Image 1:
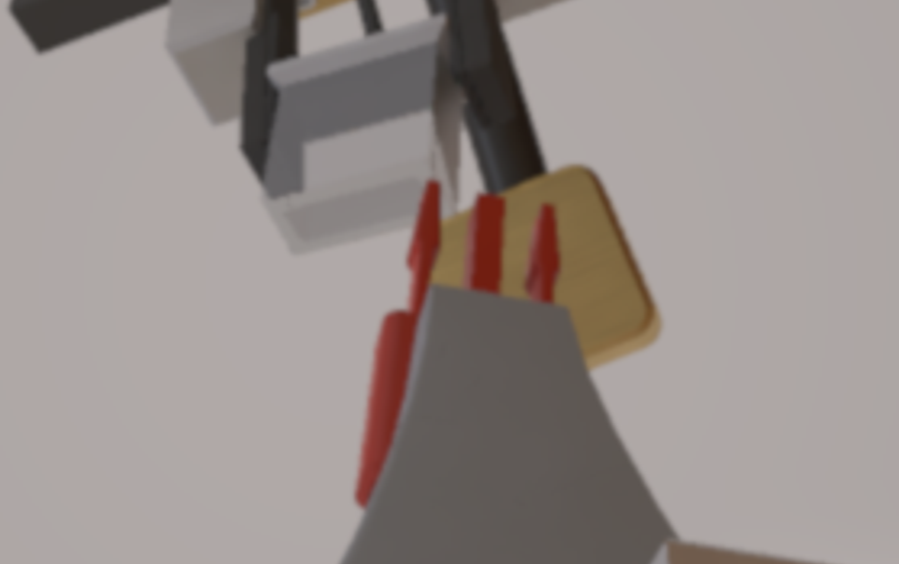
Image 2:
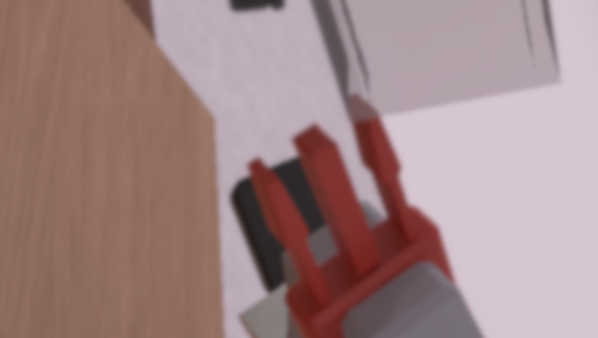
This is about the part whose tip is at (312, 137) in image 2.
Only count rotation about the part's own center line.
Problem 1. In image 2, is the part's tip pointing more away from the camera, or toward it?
Toward
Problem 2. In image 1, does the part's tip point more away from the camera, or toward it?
Away
